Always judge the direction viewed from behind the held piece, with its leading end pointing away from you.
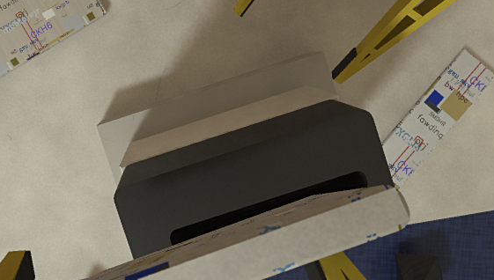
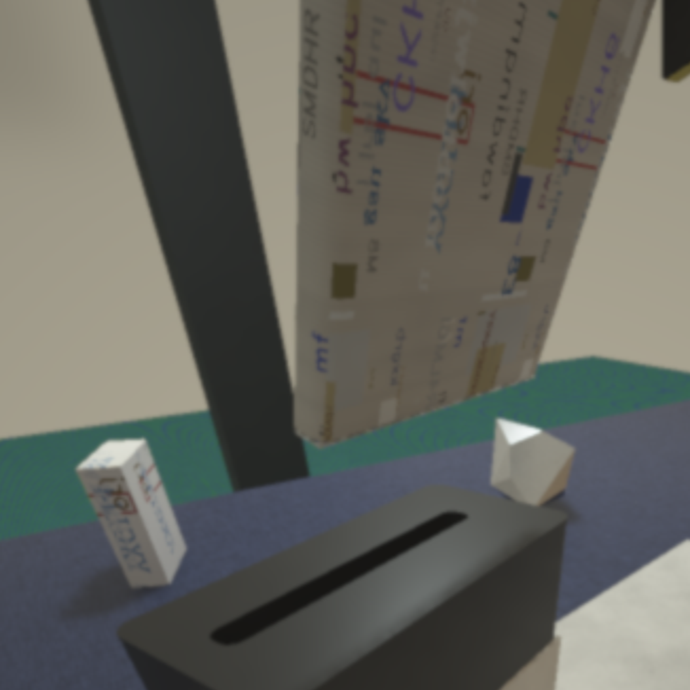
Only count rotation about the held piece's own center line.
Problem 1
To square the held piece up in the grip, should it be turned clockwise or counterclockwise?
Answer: Clockwise
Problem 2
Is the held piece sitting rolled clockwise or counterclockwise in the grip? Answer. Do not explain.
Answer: Counterclockwise
